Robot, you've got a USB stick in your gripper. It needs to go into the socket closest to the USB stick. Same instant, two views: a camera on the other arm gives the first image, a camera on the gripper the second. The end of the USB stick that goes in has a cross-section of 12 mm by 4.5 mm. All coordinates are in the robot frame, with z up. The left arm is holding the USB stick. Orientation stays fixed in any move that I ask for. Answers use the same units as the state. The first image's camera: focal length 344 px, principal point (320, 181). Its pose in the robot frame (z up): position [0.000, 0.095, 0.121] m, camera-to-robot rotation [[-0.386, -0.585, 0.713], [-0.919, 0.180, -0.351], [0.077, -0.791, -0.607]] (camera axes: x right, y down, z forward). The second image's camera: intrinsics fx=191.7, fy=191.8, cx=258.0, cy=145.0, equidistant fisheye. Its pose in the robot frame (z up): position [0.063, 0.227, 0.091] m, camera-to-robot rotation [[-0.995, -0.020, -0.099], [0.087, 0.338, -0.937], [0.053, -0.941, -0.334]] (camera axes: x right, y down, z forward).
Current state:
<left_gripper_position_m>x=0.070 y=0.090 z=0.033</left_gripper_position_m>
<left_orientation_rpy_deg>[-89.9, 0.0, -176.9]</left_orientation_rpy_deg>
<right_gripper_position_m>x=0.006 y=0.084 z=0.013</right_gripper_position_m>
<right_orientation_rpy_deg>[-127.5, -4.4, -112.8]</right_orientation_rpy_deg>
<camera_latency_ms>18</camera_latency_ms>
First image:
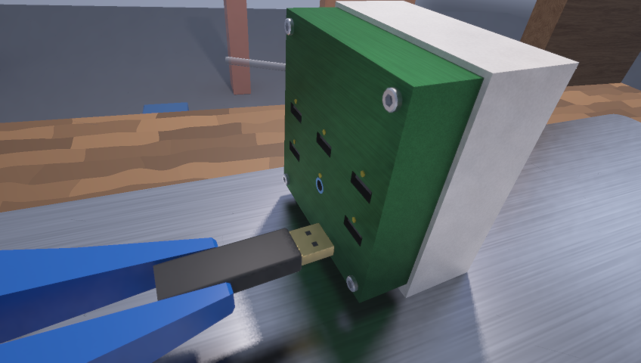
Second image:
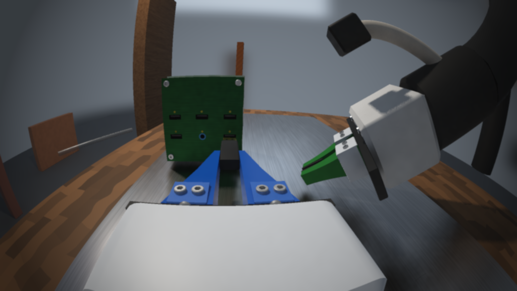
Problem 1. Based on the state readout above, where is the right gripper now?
x=0.006 y=0.084 z=0.013
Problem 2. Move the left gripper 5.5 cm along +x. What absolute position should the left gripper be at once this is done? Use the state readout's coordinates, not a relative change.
x=0.125 y=0.090 z=0.033
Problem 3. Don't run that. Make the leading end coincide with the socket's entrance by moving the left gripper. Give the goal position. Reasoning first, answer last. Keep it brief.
Now at x=0.070 y=0.090 z=0.033
Move by x=0.000 y=-0.010 z=0.000
x: 0.070 + 0.000 = 0.070
y: 0.090 - 0.010 = 0.080
z: 0.033 + 0.000 = 0.033
Answer: x=0.070 y=0.080 z=0.033
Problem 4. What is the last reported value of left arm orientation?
[-89.9, 0.0, -176.9]
